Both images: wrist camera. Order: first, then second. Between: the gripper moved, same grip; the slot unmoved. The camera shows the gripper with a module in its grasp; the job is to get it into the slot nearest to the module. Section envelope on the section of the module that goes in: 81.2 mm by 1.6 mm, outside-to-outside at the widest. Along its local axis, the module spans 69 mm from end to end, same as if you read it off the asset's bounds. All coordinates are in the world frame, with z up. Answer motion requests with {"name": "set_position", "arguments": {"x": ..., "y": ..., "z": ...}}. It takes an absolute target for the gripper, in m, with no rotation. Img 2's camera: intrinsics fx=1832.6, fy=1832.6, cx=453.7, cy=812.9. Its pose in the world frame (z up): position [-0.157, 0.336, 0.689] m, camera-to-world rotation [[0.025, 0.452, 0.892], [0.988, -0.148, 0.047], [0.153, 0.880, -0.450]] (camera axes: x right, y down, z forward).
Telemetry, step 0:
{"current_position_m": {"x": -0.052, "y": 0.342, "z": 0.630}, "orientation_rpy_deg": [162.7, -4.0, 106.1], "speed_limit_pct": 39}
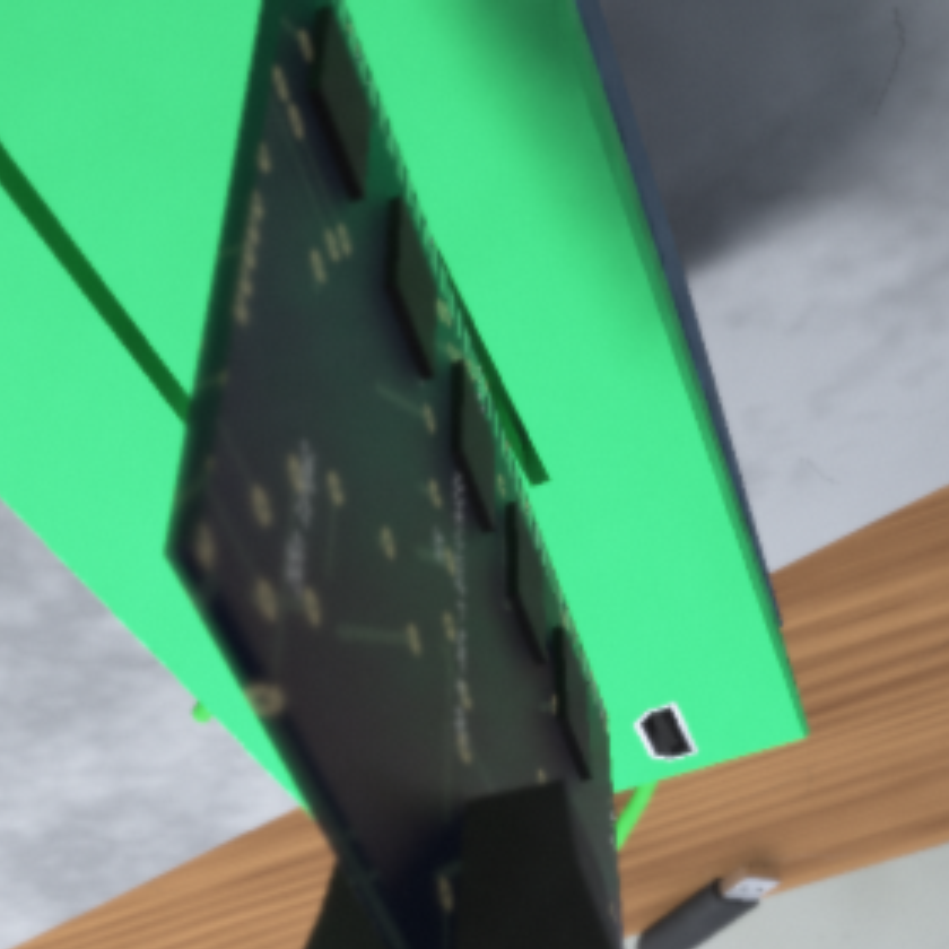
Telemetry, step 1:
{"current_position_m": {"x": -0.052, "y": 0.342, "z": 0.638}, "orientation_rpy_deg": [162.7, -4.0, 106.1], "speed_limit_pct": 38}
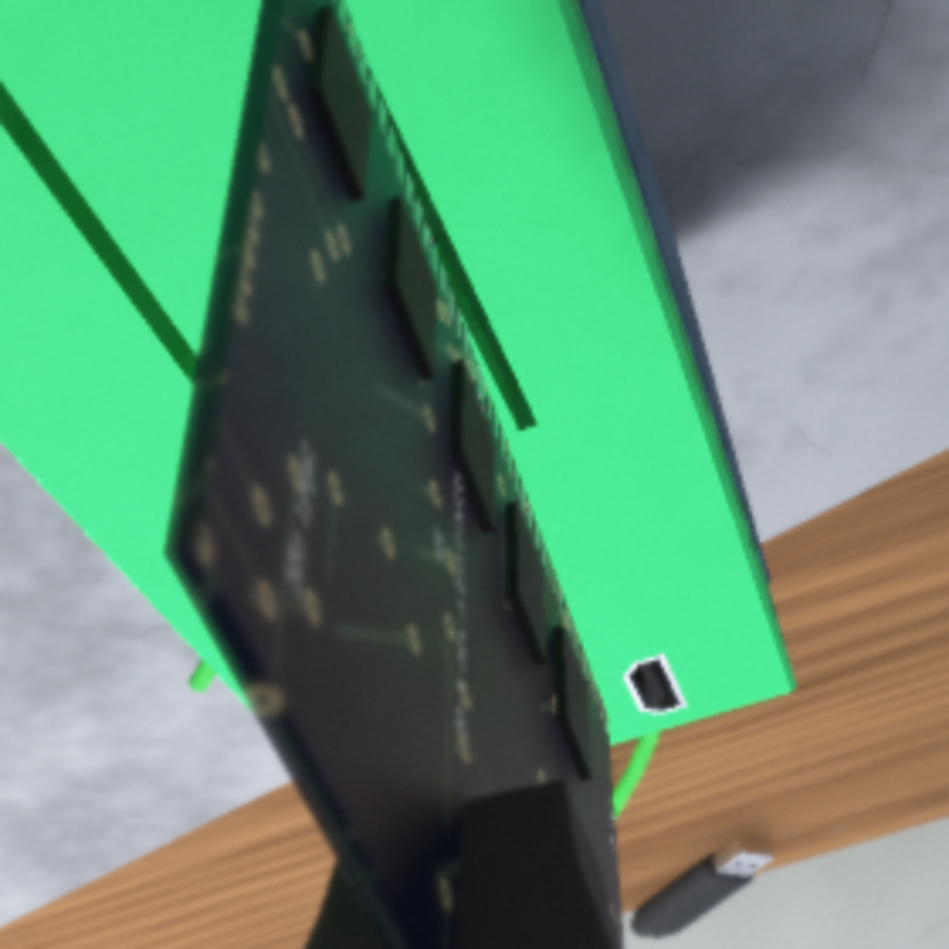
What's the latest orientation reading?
[162.7, -4.0, 106.1]
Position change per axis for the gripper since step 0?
{"x": 0.000, "y": 0.000, "z": 0.008}
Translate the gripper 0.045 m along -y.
{"name": "set_position", "arguments": {"x": -0.052, "y": 0.297, "z": 0.638}}
